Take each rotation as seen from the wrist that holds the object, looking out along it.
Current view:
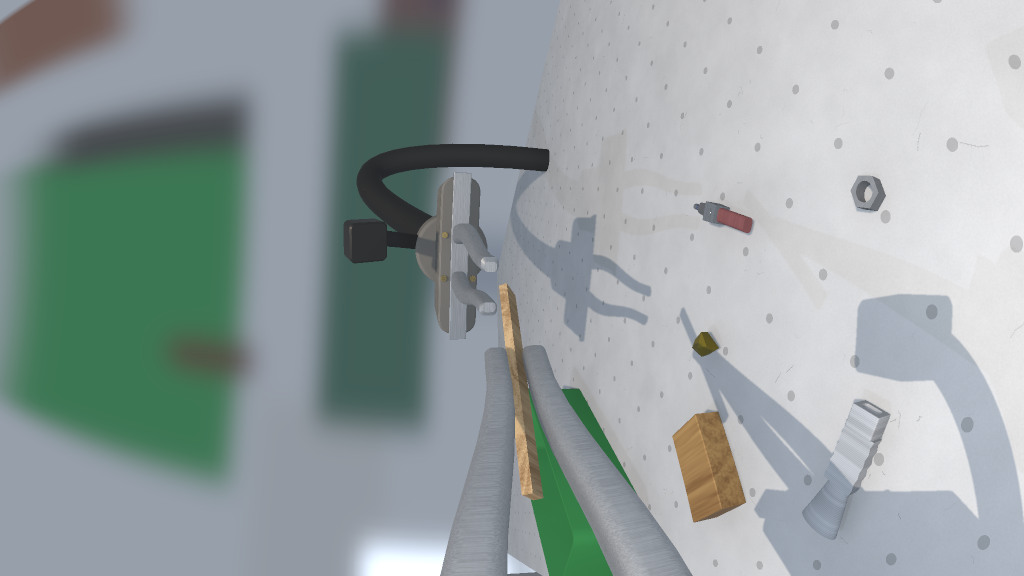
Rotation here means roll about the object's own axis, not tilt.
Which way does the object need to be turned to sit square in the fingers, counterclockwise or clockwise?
clockwise

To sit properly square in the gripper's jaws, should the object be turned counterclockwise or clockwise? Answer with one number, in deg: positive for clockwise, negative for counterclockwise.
26
